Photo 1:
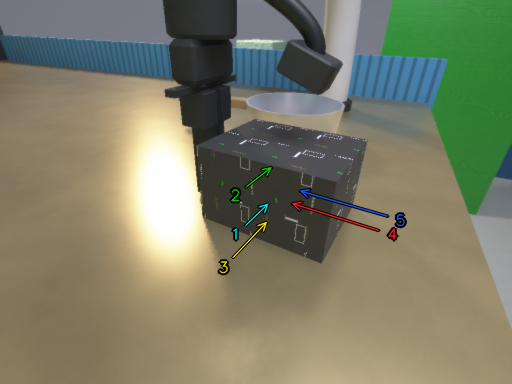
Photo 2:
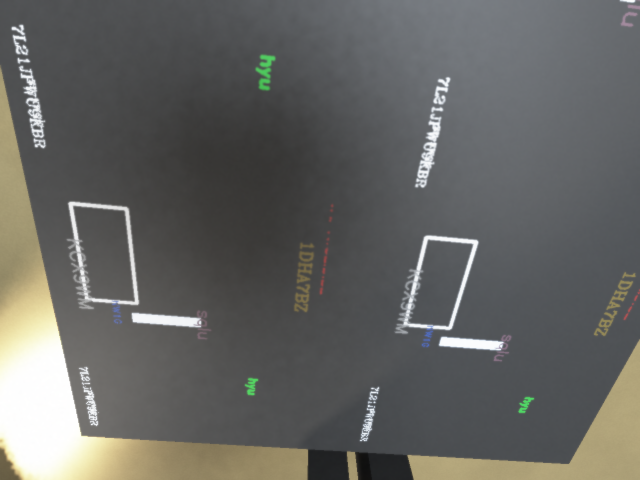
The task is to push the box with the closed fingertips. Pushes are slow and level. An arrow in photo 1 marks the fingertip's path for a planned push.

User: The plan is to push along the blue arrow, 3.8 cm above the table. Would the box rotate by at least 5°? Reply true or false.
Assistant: true
